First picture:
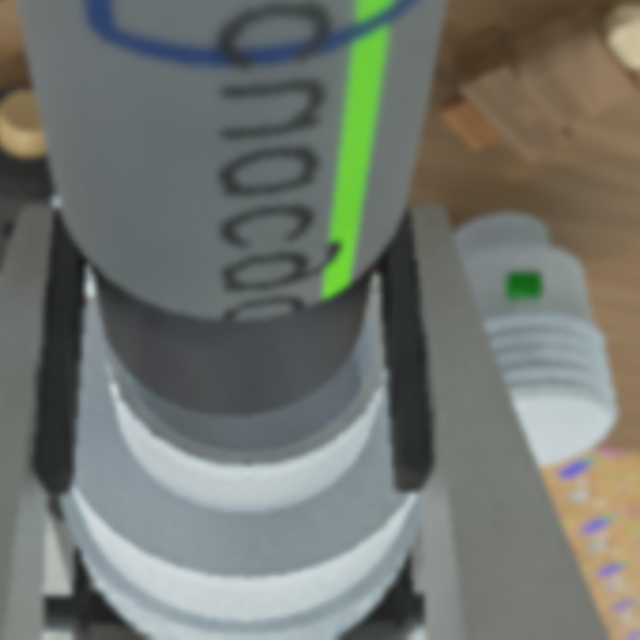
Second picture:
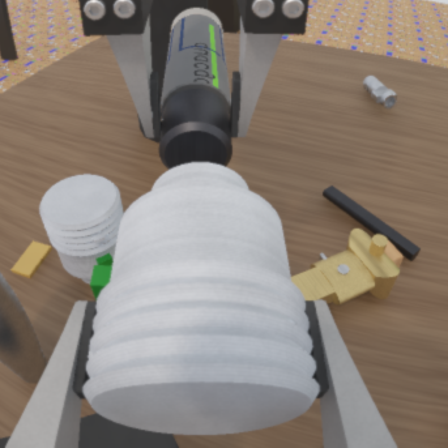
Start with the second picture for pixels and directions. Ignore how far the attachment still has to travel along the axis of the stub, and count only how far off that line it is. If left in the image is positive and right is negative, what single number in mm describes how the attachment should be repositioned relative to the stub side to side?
+1.6 mm

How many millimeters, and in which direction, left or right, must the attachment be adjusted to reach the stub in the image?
1.6 mm, left

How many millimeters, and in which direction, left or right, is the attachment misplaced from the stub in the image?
1.6 mm, right

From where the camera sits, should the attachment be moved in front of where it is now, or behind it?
in front

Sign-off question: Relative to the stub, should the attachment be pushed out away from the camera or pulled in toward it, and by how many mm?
In toward the camera, 4.0 mm
